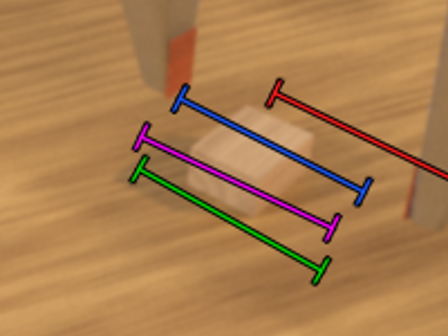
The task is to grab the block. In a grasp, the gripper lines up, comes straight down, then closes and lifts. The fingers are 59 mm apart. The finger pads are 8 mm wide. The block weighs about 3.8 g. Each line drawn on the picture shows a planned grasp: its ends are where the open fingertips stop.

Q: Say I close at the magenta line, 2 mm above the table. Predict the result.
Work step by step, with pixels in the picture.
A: Open fingertips: (141, 137) and (332, 228)
Way in: clear.
The fingers overlap it by 10 mm from their tips.
Width at the pads: 19 mm
Once gripped, the pads press on it head-on.
Weight: about 3.8 g
Center of mass: (250, 159), 6 mm horizontally from the middle of where it's gripped
The pads can hold that.
Answer: It's held firmly, and lifts cleanly.
